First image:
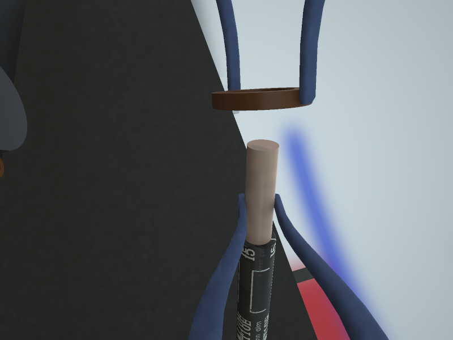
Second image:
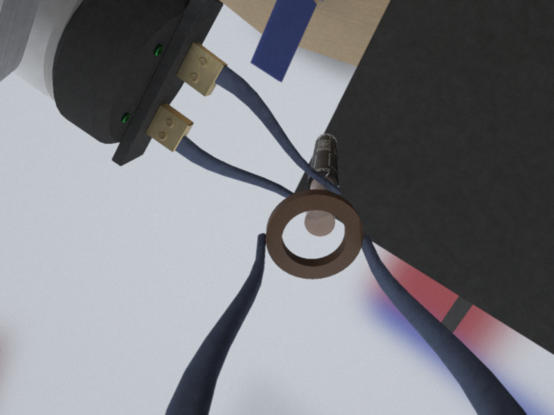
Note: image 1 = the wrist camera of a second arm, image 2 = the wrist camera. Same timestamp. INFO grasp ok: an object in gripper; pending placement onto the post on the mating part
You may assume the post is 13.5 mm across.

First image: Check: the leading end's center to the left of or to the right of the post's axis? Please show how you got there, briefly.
Leading end at (261, 105), post at (262, 144)
Gap along the axis ≈ 17.6 mm
Pushed straight on, it lands at (258, 148)
Its miss has a component of 3.8 px left
Scale that way ≈ 2.44 px/mm
Offset = 3.8 / 2.44 = 1.6 mm
So: left
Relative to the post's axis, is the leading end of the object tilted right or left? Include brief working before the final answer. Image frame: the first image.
Leading end at (261, 105)
10 mm back along its center line: (260, 77)
If it were straight, that would be at (262, 77)
The difference has a component of 2.0 px left
At about 2.75 px/mm, that's 2.0 / 2.75 = 0.7 mm
Its back end leans asin(0.7 / 10) = 4° that way, so its leading end points right
So: right
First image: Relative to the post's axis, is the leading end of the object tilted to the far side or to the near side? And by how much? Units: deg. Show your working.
If it were straight, the object would be seen about 77° from end-on
It's seen about 85° from end-on
Its back end leans 85 - 77 = 8° to the far side, so its leading end points to the near side
So: 8 degrees to the near side
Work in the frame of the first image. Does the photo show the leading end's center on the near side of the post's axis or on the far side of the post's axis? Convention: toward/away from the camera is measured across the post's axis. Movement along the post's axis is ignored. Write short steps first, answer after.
The first image: leading end at (261, 105), post at (262, 144)
The second image: leading end at (313, 232), post at (319, 222)
Let g be the gap along the axis, d the offset away from the first image's camera, and s the offset to the right in the first image
s ≈ -1.6 mm
In the first image it looks 14.9 mm out along the axis: 0.94 g + 0.35 d = 14.9
In the second image it looks -2.2 mm across the axis (right is positive): 0.75 d - 0.66 s = -2.2
Solving: g = 17.5 mm, d = -4.3 mm
So: near side
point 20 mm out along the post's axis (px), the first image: (265, 96)
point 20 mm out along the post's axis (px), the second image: (317, 244)
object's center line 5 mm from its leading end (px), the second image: (314, 238)
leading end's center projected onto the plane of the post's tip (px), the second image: (315, 214)
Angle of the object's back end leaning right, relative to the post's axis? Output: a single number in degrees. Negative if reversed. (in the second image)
9
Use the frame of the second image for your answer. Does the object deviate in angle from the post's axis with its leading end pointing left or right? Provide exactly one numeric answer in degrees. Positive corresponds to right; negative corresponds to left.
-9
